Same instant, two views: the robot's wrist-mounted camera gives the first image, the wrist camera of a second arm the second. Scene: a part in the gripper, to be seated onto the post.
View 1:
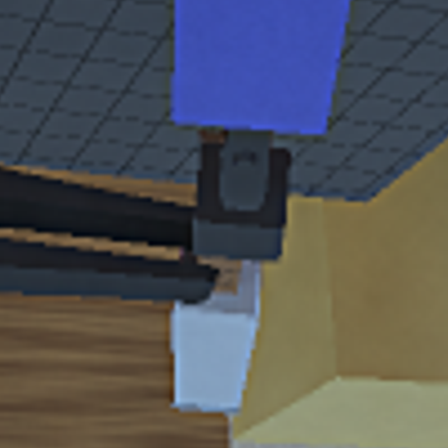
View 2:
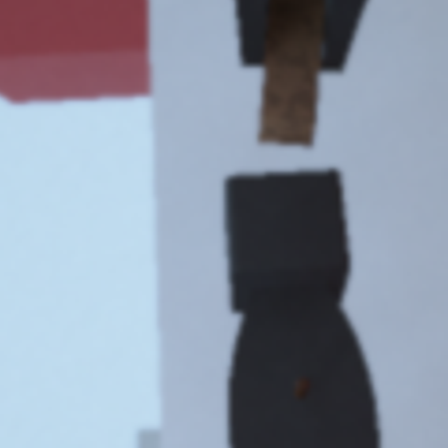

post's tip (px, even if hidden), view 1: (223, 232)
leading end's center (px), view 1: (239, 221)
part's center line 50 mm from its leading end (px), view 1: (258, 24)
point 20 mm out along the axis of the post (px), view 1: (228, 188)
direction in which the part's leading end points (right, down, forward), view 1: [-0.01, 0.46, 0.89]
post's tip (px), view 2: (286, 132)
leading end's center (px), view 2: (280, 195)
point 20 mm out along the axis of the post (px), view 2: (274, 300)
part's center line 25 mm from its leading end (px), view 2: (300, 413)
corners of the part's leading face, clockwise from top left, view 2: (224, 173), (341, 166), (331, 216), (223, 222)
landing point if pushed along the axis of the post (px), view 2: (284, 140)
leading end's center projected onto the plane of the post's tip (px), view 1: (237, 235)

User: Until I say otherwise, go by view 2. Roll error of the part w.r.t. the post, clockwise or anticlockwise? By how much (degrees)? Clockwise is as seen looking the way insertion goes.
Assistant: 0°

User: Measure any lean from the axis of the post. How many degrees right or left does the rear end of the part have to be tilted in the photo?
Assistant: 9° left.

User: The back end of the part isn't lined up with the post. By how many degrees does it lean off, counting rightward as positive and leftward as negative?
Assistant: +9°
